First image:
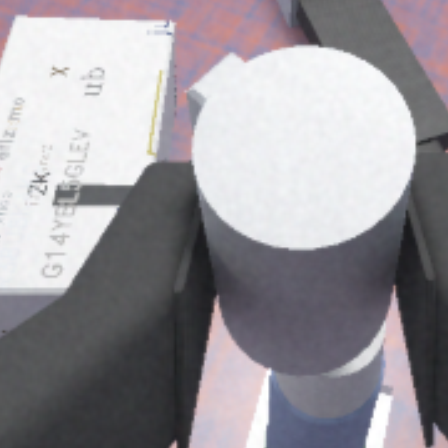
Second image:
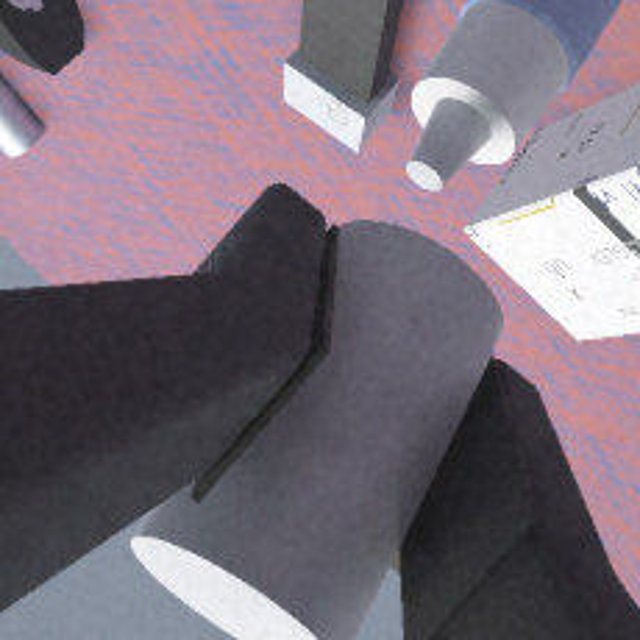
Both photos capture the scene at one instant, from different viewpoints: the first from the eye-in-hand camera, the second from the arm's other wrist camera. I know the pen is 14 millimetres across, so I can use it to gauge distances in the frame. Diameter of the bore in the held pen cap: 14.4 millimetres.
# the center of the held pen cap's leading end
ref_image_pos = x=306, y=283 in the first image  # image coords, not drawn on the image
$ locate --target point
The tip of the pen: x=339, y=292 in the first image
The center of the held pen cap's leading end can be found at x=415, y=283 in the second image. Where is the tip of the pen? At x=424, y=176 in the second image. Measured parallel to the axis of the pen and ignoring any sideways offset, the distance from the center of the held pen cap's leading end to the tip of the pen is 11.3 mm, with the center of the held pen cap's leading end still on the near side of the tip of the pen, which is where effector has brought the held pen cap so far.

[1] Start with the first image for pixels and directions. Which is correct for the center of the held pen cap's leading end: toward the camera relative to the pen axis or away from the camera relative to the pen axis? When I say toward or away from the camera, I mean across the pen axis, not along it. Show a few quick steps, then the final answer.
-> The first image: leading end at x=306, y=283, pen at x=339, y=292
The second image: leading end at x=415, y=283, pen at x=424, y=176
Let g be the gap along the axis, d the offset away from the first image's camera, and s the offset to the right in the first image
s ≈ -3.7 mm
In the first image it looks 0.3 mm out along the axis: 0.4 g + 0.91 d + 0.04 s = 0.3
In the second image it looks 8.4 mm out along the axis: 0.87 g + 0.46 d - 0.18 s = 8.4
Solving: g = 11.2 mm, d = -4.4 mm
=> Toward

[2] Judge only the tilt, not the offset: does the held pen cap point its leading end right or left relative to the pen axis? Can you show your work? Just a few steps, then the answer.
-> Leading end at x=306, y=283
20 mm back along its center line: x=305, y=194
If it were straight, that would be at x=316, y=184
The difference has a component of 9.2 px left
At about 11.26 px/mm, that's 9.2 / 11.26 = 0.8 mm
Its tail end leans asin(0.8 / 20) = 2° that way, so its leading end points right
=> Right

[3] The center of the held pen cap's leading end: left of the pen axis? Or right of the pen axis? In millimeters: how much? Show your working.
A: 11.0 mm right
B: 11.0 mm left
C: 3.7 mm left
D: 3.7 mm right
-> Leading end at x=306, y=283, pen at x=339, y=292
Gap along the axis ≈ 11.3 mm
Pushed straight on, it lands at x=301, y=328
Its miss has a component of 32.6 px left
Scale that way ≈ 8.79 px/mm
Offset = 32.6 / 8.79 = 3.7 mm
=> C

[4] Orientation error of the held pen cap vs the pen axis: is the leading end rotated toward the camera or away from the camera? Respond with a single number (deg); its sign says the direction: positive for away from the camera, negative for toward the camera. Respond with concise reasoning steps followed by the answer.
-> Leading end at x=306, y=283
20 mm back along its center line: x=305, y=194
If it were straight, that would be at x=316, y=184
The difference has a component of 11.2 px toward the camera
At about 10.38 px/mm, that's 11.2 / 10.38 = 1.1 mm
Its tail end leans asin(1.1 / 20) = 3° that way, so its leading end points away from the camera
=> 3
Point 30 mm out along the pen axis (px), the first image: x=361, y=153
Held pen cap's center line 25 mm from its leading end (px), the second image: x=267, y=546
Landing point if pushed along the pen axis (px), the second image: x=473, y=194

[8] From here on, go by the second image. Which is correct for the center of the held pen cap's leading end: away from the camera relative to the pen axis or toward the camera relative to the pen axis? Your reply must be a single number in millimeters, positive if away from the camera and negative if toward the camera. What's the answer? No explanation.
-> -2.7

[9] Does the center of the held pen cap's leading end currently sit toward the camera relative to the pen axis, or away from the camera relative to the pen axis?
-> Toward
